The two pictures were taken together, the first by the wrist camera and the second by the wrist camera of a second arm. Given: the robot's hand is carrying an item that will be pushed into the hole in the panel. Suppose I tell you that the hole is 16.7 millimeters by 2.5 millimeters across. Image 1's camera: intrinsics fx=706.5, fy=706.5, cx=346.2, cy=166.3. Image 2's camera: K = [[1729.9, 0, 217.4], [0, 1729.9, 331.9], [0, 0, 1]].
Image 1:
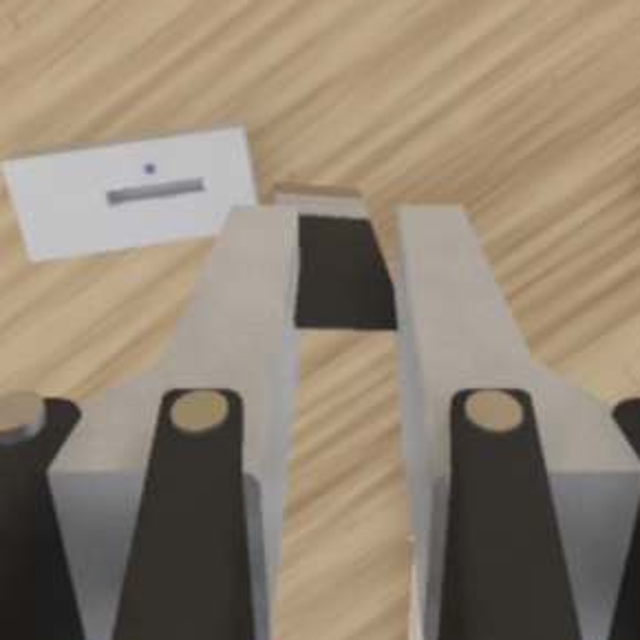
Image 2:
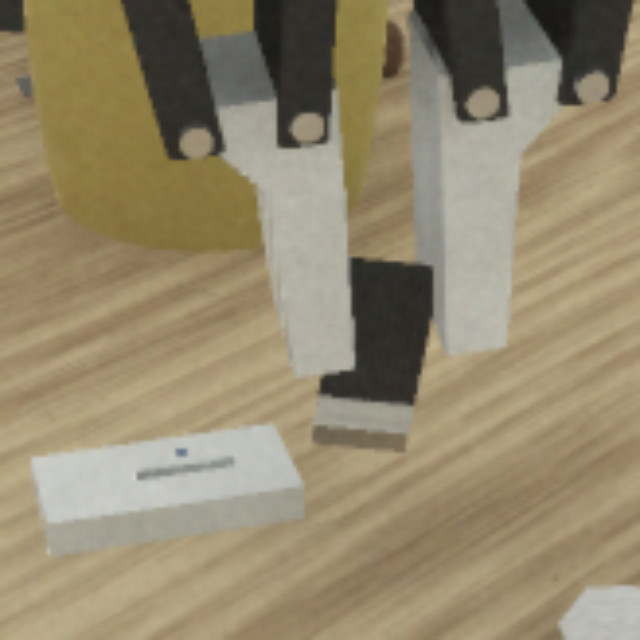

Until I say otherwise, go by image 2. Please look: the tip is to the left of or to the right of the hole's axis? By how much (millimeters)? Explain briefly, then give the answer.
Tip at (358, 445), hole at (187, 467)
Gap along the axis ≈ 1.6 mm
Pushed straight in, it lands at (357, 453)
Its miss has a component of 170.5 px to the right
Scale that way ≈ 6.14 px/mm
Offset = 170.5 / 6.14 = 27.8 mm
Final answer: right, 27.8 mm

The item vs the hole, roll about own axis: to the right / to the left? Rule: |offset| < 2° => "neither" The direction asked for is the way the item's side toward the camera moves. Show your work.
Across its tip, its midline runs from (311, 440) to (404, 450)
Matched to the hole, that would run from (312, 450) to (402, 441)
So it's rolled about 16° to the left
Final answer: left

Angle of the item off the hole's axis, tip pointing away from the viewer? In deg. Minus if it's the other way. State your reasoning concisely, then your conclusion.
If it were straight, the item would be seen about 57° from end-on
It's seen about 49° from end-on
Its back end leans 57 - 49 = 8° toward the viewer, so its tip points away from the viewer
Final answer: +8

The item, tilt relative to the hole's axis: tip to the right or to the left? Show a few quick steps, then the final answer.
Tip at (358, 445)
30 mm back along its center line: (384, 299)
If it were straight, that would be at (362, 283)
The difference has a component of 20.1 px to the right
At about 6.52 px/mm, that's 20.1 / 6.52 = 3.1 mm
Its back end leans asin(3.1 / 30) = 6° that way, so its tip points to the left
Final answer: left

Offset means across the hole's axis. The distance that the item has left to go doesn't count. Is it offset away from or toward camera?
Away

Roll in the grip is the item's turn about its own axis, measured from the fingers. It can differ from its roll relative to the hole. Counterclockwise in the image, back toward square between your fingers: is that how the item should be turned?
Yes

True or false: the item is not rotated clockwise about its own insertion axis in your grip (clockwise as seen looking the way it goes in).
False
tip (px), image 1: (316, 187)
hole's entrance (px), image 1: (155, 191)
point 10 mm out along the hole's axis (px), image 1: (145, 213)
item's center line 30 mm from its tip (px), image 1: (344, 294)
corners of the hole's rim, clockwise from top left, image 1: (105, 192), (201, 178), (204, 191), (109, 205)
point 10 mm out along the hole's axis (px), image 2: (185, 415)
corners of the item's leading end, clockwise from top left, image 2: (311, 438), (404, 448), (404, 452), (311, 443)
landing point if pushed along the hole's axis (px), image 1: (315, 184)

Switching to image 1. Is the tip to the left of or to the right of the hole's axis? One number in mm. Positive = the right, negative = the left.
+27.5
